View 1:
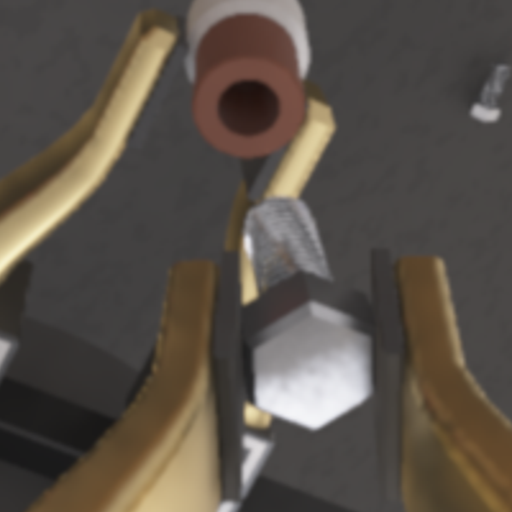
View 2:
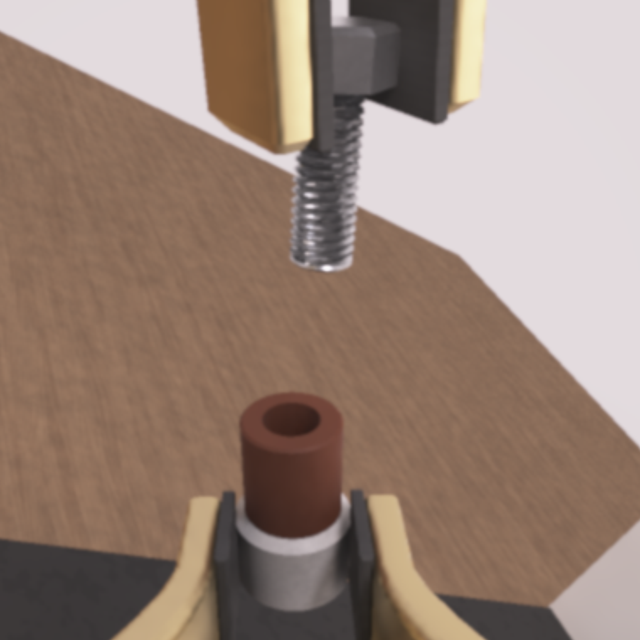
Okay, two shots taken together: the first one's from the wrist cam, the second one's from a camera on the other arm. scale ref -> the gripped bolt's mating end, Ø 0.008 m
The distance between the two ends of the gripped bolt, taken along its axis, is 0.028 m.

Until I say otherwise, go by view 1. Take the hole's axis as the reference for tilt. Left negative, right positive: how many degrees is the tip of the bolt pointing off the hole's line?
-5°
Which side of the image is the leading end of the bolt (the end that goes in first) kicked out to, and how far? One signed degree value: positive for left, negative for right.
5°
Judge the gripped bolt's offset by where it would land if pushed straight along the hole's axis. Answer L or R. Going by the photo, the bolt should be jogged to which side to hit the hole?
L
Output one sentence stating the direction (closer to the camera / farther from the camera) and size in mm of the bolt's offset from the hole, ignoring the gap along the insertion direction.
The bolt is 3.1 mm farther from the camera.
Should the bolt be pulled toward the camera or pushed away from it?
pulled
